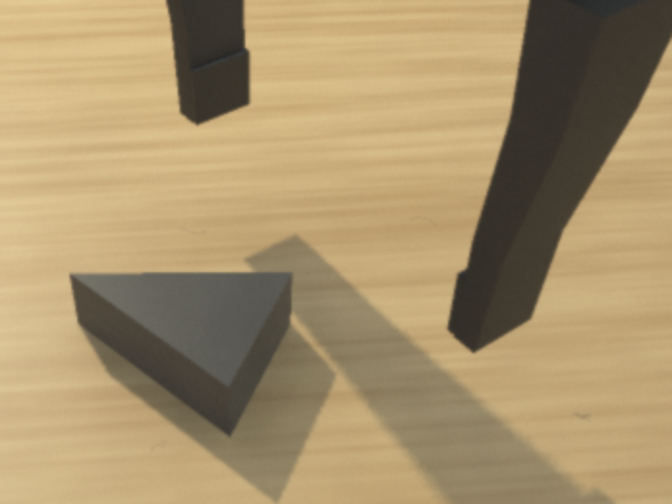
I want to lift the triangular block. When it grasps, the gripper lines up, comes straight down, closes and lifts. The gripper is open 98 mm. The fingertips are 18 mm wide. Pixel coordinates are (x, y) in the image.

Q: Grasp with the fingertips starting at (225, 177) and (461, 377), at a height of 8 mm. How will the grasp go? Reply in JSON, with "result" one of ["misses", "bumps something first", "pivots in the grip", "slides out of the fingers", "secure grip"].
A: {"result": "misses"}
